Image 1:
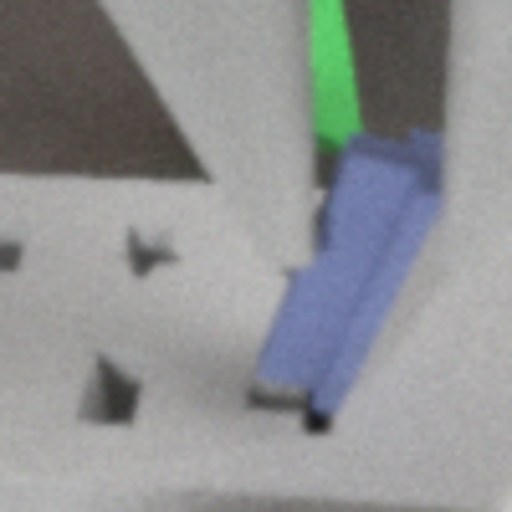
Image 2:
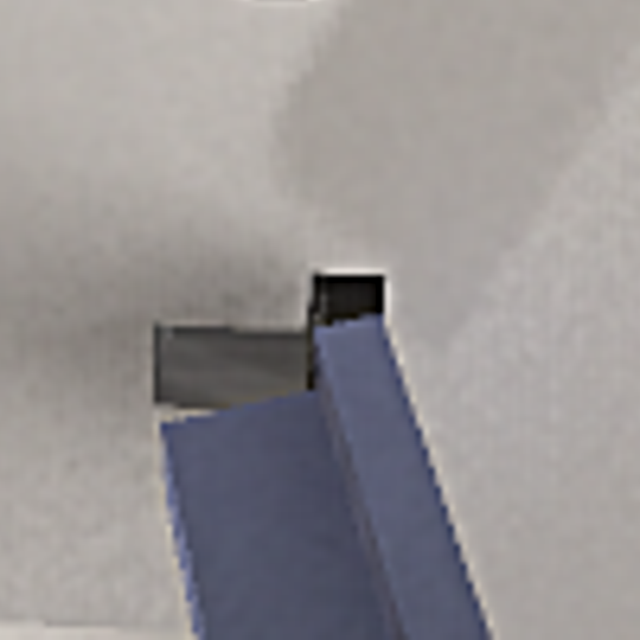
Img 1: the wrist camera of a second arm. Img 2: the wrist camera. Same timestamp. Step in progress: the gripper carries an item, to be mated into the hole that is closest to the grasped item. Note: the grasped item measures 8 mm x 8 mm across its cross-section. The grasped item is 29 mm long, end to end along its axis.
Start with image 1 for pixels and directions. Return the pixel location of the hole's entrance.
(291,398)

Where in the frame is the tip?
(298,373)

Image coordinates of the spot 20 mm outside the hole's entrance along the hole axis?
(286,252)

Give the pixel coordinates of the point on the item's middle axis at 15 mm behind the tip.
(346,268)

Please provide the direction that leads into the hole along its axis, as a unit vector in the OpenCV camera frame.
[0.04, 0.62, 0.78]

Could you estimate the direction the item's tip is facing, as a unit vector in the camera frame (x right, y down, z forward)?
[-0.26, 0.60, 0.76]

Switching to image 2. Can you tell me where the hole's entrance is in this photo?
(267,370)

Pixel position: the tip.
(275,435)

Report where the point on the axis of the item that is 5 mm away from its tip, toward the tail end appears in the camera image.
(301,533)

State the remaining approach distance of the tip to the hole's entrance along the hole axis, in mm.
3.6 mm

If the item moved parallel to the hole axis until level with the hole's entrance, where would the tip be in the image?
(287,367)

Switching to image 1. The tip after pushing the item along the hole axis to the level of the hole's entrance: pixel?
(299,397)

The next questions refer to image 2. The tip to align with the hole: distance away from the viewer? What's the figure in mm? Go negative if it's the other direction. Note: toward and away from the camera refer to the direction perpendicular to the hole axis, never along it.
+0.3

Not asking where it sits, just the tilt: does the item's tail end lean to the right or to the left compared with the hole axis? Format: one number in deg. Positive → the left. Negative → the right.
-16.6

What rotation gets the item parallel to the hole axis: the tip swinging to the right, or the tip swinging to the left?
Right

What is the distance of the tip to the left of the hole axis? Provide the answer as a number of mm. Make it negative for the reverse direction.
-0.7

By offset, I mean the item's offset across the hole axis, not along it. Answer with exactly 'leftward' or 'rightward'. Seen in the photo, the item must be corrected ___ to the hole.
leftward

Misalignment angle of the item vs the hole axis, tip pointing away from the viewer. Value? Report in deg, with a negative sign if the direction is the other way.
+3.8
